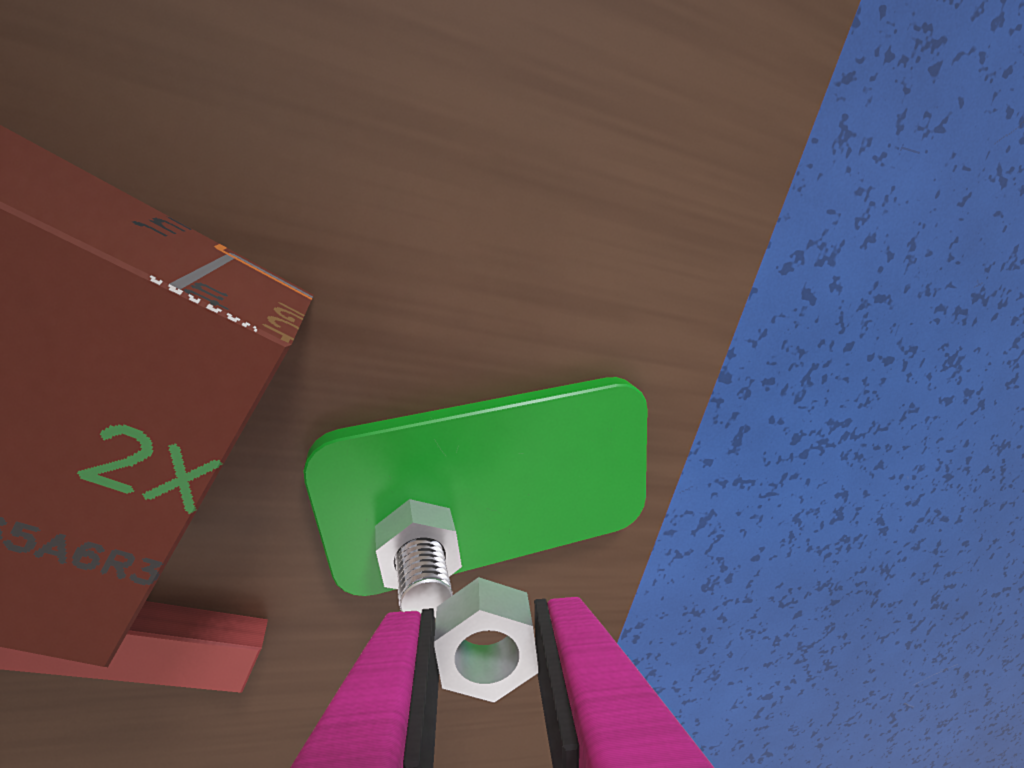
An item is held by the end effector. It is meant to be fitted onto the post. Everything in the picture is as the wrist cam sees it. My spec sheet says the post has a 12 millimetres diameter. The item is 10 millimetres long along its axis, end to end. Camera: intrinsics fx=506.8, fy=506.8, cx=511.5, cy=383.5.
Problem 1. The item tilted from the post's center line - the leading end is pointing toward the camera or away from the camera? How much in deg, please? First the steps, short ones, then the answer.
If it were straight, the item would be seen about 47° from end-on
It's seen about 40° from end-on
Its tail end leans 47 - 40 = 7° toward the camera, so its leading end points away from the camera
So: away, 7°

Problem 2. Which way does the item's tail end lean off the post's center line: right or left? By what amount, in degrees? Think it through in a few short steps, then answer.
Leading end at [485, 620]
10 mm back along its center line: [487, 656]
If it were straight, that would be at [496, 659]
The difference has a component of 8.4 px left
At about 5.17 px/mm, that's 8.4 / 5.17 = 1.6 mm
Its tail end leans asin(1.6 / 10) = 9° that way, so its leading end points right
So: left, 9°

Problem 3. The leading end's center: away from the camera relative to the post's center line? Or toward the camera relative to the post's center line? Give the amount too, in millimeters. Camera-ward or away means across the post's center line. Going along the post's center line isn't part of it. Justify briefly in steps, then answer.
Leading end at [485, 620], post at [426, 601]
Gap along the axis ≈ 7.0 mm
Pushed straight on, it lands at [478, 596]
Its miss has a component of 10.1 px away from the camera
Scale that way ≈ 3.41 px/mm
Offset = 10.1 / 3.41 = 3.0 mm
So: away, 3.0 mm
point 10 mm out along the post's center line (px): [432, 638]
